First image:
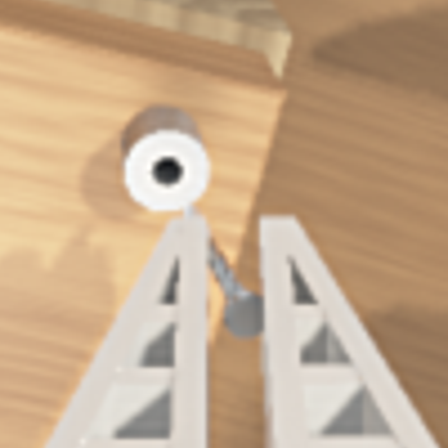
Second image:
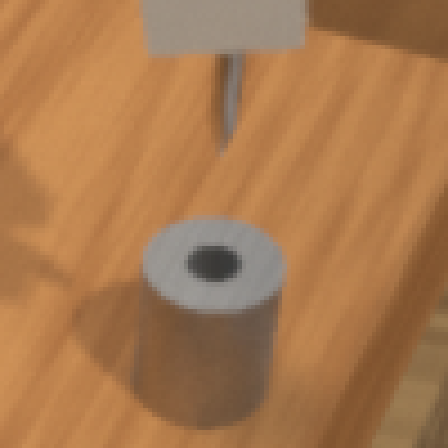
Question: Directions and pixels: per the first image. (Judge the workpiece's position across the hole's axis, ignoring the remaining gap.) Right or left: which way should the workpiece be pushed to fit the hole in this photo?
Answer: It should be pushed to the left.

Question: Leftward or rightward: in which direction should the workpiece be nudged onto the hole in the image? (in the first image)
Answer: Leftward

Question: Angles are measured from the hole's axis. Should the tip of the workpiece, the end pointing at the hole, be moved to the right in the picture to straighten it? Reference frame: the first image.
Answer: Yes

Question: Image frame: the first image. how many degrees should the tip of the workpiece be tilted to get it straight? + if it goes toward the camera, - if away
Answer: -2°

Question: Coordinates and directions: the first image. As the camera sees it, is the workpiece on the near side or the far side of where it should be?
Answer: the far side

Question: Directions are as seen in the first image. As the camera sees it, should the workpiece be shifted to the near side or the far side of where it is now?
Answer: the near side

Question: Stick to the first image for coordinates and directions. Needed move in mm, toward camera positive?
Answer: 0.8 mm
